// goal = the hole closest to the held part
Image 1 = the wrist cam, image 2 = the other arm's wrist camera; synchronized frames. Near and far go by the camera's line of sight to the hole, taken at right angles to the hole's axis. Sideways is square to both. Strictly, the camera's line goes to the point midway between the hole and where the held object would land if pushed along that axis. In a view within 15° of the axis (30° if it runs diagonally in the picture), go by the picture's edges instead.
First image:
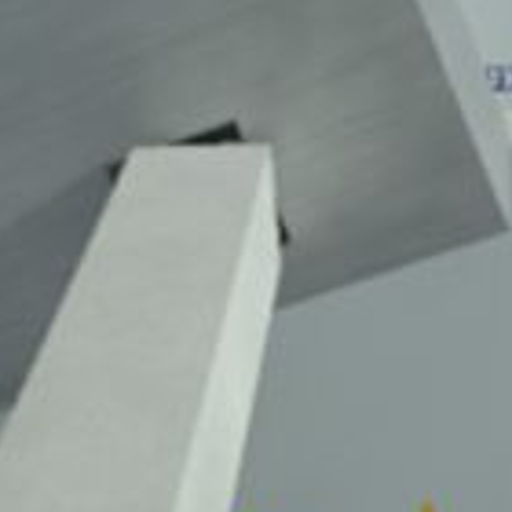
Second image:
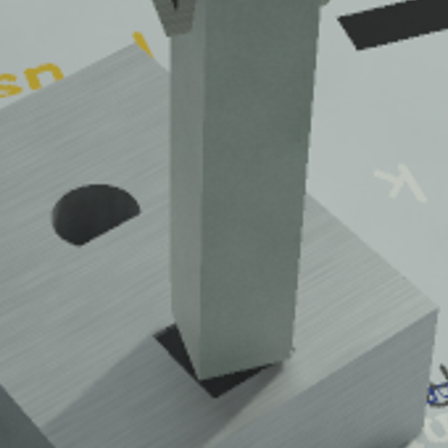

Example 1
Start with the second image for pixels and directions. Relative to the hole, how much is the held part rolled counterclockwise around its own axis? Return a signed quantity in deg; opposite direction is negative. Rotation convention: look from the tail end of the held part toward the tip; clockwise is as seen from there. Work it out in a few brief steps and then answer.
Across its tip, its midline runs from (189, 346) to (269, 327)
Matched to the hole, that would run from (196, 356) to (263, 318)
So it's rolled about 20° clockwise
Answer: -20

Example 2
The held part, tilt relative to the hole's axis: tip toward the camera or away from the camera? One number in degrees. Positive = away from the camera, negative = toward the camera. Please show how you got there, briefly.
If it were straight, the held part would be seen about 40° from end-on
It's seen about 39° from end-on
Its tail end leans 40 - 39 = 1° toward the camera, so its tip points away from the camera
Answer: 1

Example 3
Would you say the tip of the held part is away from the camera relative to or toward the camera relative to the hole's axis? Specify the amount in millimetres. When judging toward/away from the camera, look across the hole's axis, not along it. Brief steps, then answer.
The second image: tip at (230, 337), hole at (223, 342)
The first image: tip at (209, 204), hole at (200, 206)
Let g be the gap along the axis, d the offset away from the second image's camera, and s the offset to the right in the second image
s ≈ 1.1 mm
In the second image it looks 1.0 mm out along the axis: 0.64 g + 0.76 d = 1.0
In the first image it looks -0.6 mm out along the axis: 0.44 g - 0.89 d - 0.13 s = -0.6
Solving: g = 0.6 mm, d = 0.8 mm
Answer: 0.8 mm away

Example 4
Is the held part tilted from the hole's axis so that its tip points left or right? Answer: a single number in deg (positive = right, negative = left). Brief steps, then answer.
Tip at (230, 337)
50 mm back along its center line: (238, 130)
If it were straight, that would be at (227, 127)
The difference has a component of 10.2 px right
At about 6.5 px/mm, that's 10.2 / 6.5 = 1.6 mm
Its tail end leans asin(1.6 / 50) = 2° that way, so its tip points left
Answer: -2
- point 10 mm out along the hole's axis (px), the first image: (186, 239)
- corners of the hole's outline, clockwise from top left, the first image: (108, 169), (233, 123), (290, 242), (168, 285)
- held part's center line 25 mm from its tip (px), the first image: (178, 299)
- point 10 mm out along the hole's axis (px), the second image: (223, 305)
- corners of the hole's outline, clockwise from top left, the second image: (155, 336), (232, 291), (293, 349), (214, 397)
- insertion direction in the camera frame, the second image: [0.04, 0.68, 0.73]
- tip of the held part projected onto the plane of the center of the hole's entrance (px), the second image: (230, 339)
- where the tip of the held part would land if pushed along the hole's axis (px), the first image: (209, 203)
